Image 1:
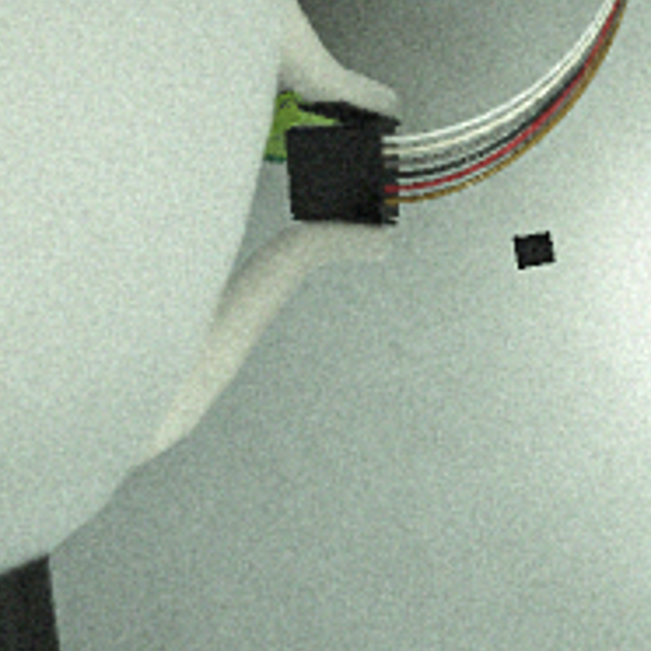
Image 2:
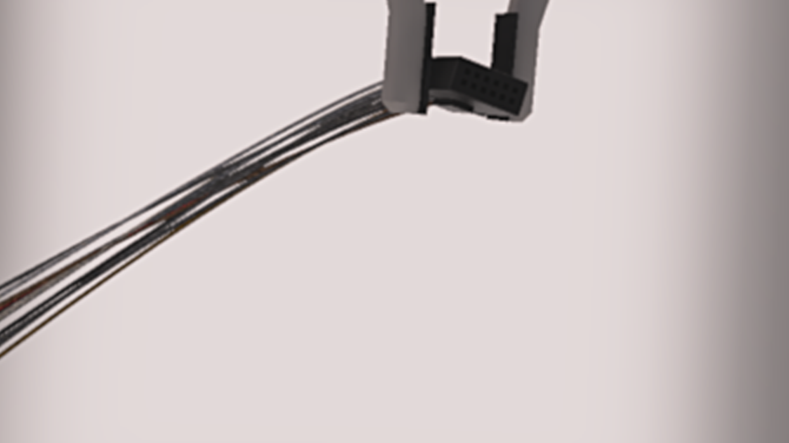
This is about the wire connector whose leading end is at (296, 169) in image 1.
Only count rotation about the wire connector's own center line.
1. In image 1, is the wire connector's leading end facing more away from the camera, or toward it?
away
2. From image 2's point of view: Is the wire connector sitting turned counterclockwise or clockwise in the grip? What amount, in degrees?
14° clockwise
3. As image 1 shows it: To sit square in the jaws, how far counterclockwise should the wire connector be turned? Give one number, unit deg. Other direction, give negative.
-14
